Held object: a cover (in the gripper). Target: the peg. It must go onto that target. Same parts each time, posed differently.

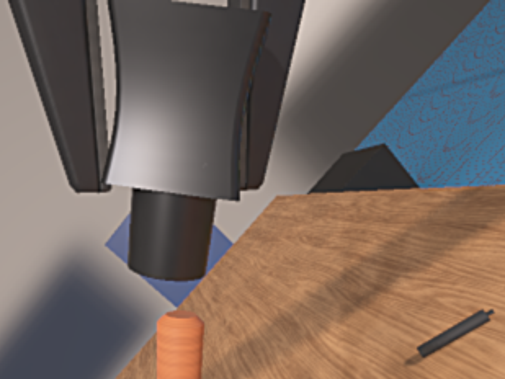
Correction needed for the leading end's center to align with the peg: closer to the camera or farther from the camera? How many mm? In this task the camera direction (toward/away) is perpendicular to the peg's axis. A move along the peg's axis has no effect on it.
6.8 mm closer

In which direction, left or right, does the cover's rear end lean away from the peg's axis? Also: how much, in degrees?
5 deg right

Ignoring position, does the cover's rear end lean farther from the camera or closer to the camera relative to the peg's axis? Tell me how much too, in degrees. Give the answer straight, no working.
5 deg closer

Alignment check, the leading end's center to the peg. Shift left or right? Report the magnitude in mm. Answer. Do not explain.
3.4 mm right
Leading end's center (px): (166, 270)
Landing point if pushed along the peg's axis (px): (166, 306)

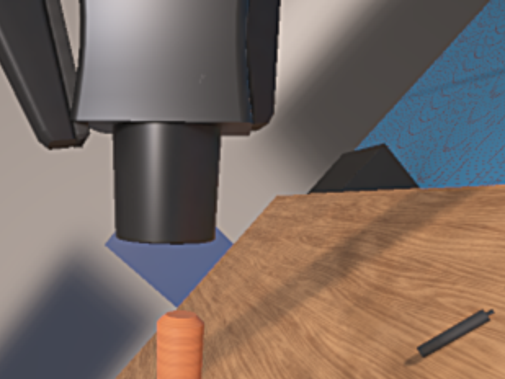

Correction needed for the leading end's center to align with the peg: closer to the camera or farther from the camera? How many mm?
11.8 mm farther

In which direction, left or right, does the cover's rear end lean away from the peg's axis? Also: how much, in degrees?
0 deg

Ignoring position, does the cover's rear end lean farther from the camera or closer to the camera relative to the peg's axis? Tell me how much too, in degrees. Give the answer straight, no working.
0 deg

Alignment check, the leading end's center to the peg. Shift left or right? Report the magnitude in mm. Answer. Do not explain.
3.4 mm right
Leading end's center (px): (165, 238)
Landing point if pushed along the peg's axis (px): (164, 329)

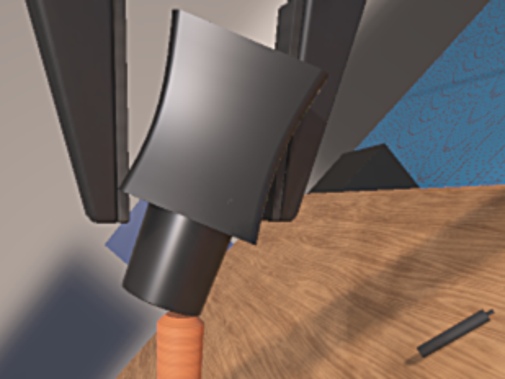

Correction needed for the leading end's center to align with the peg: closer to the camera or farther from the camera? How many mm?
2.3 mm farther

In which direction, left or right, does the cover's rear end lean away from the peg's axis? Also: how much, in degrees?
20 deg right

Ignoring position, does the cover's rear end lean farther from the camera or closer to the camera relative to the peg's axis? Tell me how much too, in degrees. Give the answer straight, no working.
3 deg farther

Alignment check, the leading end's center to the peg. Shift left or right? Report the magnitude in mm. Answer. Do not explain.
4.2 mm right
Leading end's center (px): (161, 300)
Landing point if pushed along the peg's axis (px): (161, 316)

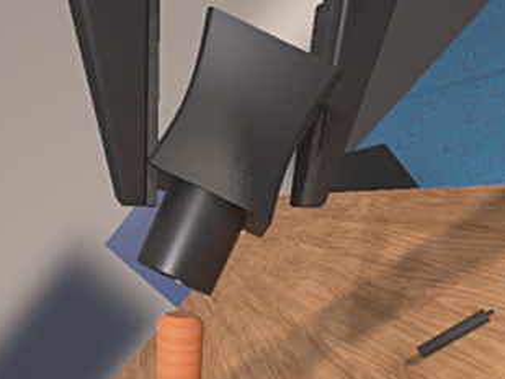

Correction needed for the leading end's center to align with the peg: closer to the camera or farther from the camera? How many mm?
1.5 mm closer

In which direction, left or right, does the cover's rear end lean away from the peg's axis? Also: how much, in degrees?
24 deg right

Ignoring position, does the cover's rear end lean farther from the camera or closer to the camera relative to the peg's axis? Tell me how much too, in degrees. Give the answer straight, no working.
13 deg farther

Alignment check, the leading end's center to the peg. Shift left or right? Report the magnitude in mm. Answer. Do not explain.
1.8 mm right
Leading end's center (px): (173, 279)
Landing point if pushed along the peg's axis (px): (172, 312)

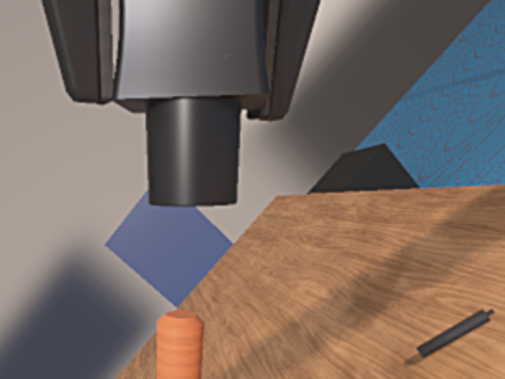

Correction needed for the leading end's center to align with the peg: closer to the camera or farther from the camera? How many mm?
1.7 mm closer

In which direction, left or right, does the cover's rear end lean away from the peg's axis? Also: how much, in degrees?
2 deg left

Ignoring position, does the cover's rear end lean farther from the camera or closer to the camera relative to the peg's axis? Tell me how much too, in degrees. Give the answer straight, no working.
1 deg closer

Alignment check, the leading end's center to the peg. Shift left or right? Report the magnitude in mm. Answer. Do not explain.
1.7 mm left
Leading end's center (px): (192, 204)
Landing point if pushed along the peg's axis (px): (188, 312)

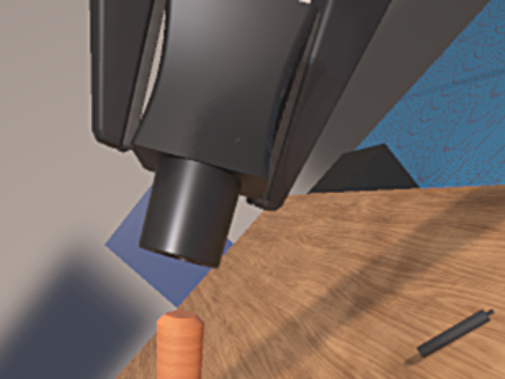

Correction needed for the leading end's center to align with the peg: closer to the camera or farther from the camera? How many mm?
2.2 mm closer

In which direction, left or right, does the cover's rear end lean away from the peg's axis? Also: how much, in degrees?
14 deg right

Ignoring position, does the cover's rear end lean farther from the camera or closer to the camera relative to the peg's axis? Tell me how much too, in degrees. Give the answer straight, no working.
10 deg farther

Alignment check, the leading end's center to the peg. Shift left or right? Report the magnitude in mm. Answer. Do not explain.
0.9 mm right
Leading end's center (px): (178, 258)
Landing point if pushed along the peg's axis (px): (177, 311)

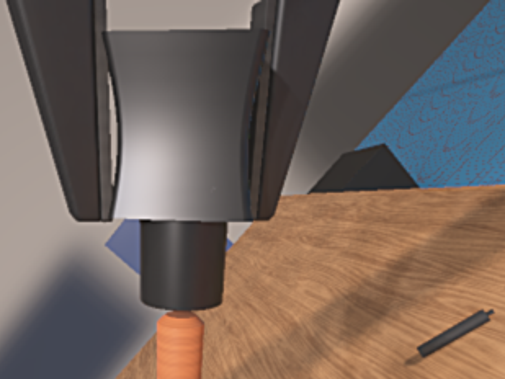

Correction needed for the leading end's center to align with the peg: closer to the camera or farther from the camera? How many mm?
0.0 mm

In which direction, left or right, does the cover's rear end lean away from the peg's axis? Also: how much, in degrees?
0 deg

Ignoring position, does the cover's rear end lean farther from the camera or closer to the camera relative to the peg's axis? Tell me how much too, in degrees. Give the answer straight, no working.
0 deg

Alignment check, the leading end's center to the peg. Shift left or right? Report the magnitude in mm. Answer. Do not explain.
0.0 mm
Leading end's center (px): (181, 301)
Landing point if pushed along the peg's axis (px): (181, 314)

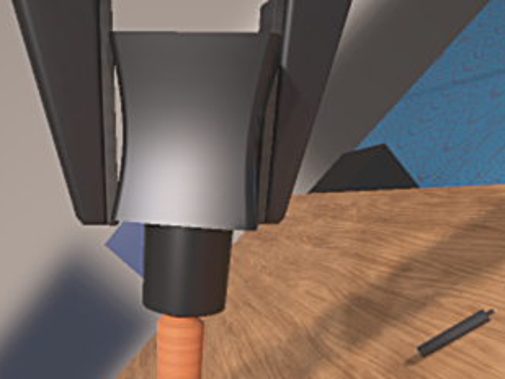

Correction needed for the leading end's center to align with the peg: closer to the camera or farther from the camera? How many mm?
1.3 mm farther

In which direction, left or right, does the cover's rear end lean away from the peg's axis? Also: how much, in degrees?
2 deg right

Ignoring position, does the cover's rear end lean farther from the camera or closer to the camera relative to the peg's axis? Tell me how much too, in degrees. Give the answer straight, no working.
2 deg closer

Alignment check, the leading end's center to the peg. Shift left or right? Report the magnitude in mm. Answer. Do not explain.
0.5 mm left
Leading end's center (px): (183, 305)
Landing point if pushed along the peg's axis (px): (183, 316)
